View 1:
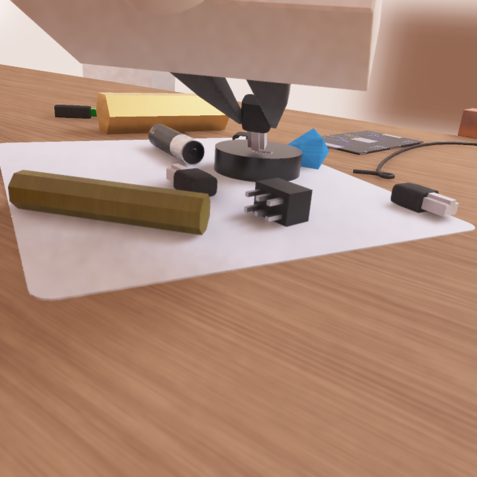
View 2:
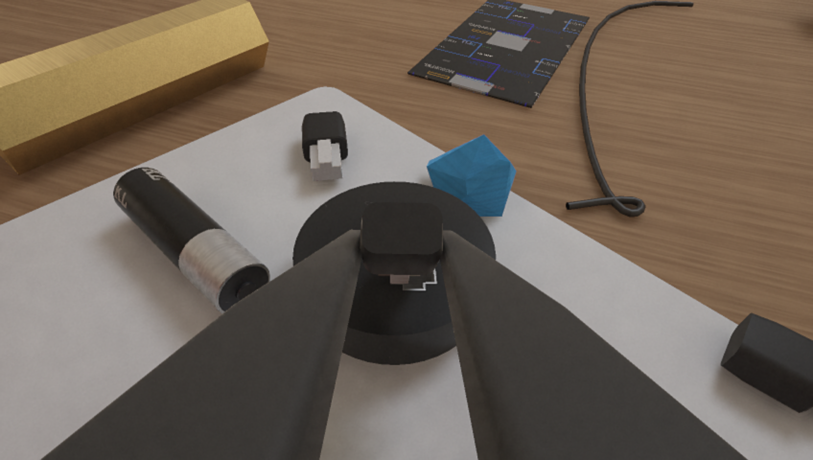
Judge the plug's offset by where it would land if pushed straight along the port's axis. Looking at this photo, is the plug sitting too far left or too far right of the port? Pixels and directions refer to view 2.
It's sitting too far left.
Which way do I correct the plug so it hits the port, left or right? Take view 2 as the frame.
right
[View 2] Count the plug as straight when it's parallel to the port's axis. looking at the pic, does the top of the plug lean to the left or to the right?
right
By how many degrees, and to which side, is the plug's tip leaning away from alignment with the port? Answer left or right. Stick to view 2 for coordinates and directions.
2 degrees, left
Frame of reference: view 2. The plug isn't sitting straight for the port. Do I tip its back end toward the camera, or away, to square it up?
Away
